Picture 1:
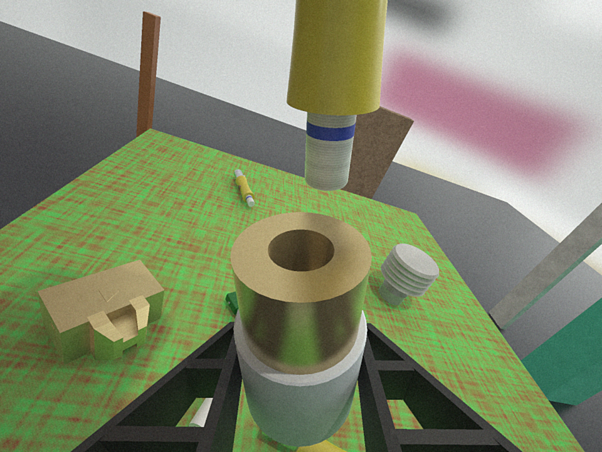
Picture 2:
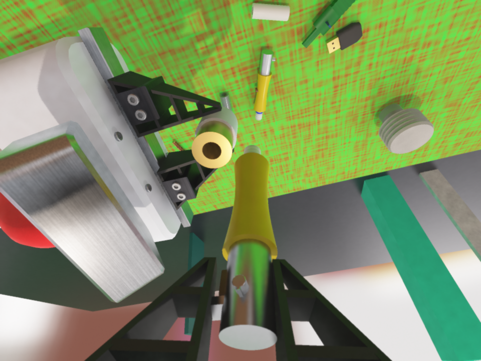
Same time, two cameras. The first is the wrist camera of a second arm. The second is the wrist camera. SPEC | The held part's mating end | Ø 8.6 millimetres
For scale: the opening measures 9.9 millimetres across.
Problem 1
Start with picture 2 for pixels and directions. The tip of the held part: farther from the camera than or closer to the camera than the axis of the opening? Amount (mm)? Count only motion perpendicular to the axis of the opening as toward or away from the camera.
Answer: 3 mm closer
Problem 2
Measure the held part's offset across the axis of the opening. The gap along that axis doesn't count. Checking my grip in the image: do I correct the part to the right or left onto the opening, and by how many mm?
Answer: Left, 20 mm
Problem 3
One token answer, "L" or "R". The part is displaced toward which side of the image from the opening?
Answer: R
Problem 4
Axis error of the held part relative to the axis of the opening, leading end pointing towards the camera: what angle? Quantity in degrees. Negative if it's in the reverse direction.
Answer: +2
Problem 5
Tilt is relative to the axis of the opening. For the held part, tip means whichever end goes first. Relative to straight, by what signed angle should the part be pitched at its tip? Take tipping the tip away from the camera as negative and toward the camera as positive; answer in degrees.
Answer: -2°
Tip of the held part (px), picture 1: (325, 180)
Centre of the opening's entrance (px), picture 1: (301, 248)
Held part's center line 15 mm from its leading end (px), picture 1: (332, 101)
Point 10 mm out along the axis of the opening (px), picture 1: (301, 187)
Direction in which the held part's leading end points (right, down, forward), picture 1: [-0.03, 0.81, 0.59]
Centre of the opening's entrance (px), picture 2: (211, 150)
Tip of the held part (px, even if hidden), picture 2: (252, 152)
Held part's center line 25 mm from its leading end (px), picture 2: (251, 181)
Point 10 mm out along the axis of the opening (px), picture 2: (209, 160)
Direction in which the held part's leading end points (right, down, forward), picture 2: [0.05, -0.57, 0.82]
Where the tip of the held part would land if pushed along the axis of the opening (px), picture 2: (252, 150)
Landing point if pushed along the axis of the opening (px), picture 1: (325, 187)
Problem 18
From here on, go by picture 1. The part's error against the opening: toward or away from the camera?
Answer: Away
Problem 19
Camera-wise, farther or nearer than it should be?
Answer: Farther
